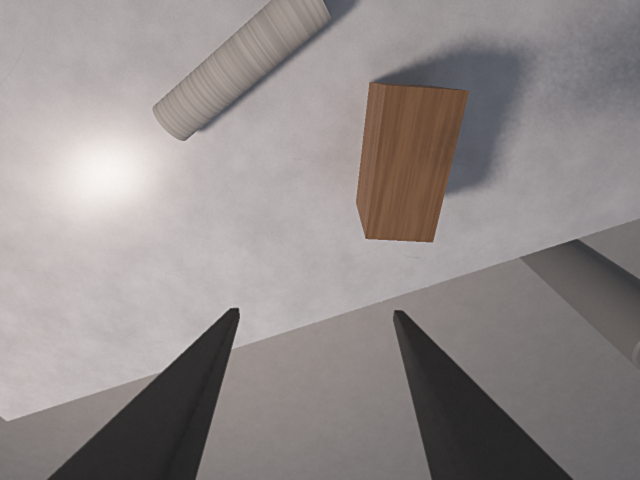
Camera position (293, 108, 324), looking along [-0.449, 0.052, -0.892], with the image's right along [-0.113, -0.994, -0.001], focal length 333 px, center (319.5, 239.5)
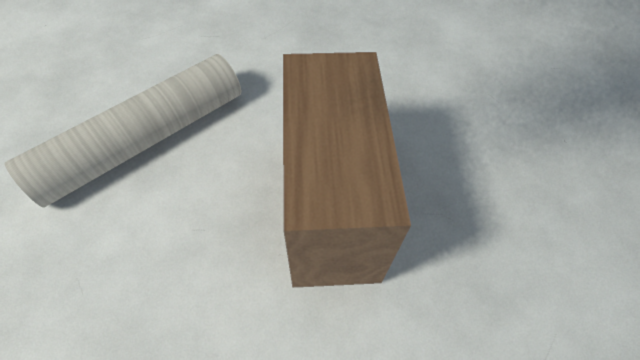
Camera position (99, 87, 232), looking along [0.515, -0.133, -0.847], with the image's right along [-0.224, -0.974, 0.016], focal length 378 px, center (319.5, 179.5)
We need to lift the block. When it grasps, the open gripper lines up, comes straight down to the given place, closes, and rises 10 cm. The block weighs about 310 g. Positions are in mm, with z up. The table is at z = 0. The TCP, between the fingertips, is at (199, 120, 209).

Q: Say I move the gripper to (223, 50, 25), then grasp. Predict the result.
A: It's held firmly, and lifts cleanly.

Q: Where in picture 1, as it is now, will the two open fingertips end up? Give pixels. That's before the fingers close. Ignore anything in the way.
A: (356, 149) and (431, 150)

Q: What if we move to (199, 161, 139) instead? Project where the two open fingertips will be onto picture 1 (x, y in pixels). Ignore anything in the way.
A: (198, 246) and (305, 248)

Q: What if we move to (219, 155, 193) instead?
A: (162, 262) and (309, 264)

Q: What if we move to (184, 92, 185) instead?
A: (309, 302) and (439, 303)

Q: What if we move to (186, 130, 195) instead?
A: (230, 317) and (366, 319)
